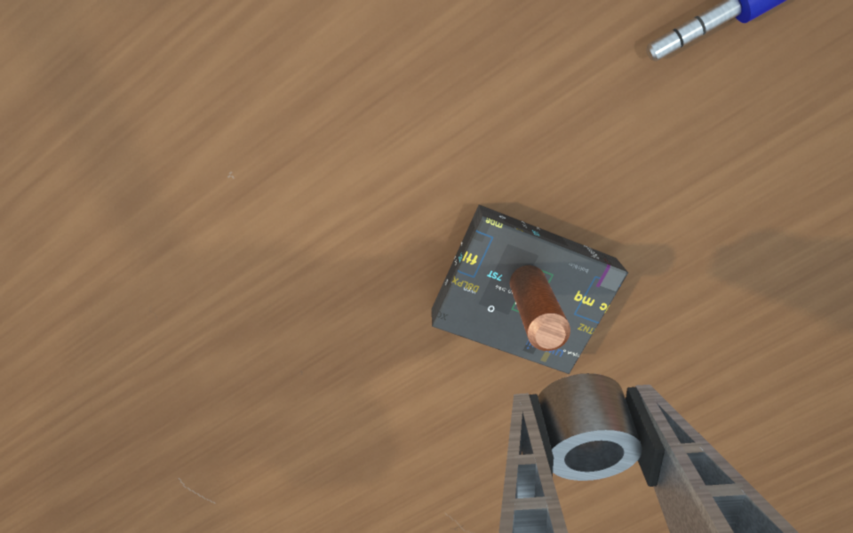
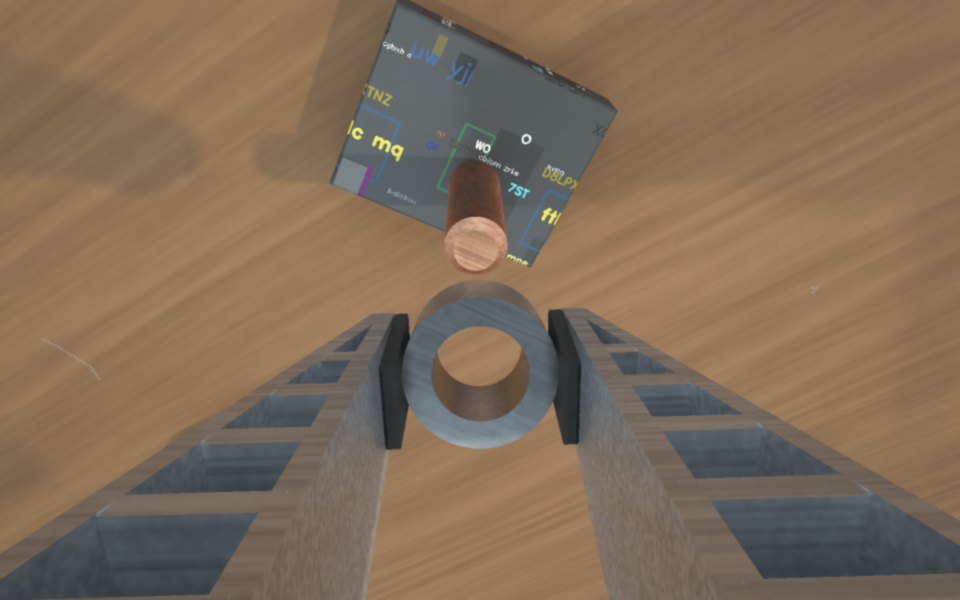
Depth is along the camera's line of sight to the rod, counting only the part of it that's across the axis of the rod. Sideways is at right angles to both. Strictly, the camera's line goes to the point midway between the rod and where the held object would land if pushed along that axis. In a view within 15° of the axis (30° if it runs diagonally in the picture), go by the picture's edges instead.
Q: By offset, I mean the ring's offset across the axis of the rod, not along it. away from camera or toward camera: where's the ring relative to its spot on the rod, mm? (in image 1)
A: toward camera, 1.0 mm

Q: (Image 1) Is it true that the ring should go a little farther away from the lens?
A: Yes

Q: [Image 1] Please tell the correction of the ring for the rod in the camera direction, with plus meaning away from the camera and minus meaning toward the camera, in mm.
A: +1.0 mm

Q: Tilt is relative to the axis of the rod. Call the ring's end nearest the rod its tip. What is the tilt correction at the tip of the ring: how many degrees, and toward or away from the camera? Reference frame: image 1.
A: 17.5° away from the camera

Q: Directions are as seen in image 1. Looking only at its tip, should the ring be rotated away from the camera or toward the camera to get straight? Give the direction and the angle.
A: Away from the camera, 17.5°

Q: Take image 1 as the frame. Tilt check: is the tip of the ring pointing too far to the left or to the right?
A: right

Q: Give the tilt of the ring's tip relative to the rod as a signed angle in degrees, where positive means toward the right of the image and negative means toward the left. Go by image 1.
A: +6.6°

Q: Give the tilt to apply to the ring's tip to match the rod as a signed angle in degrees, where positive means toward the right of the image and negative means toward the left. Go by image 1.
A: -6.6°
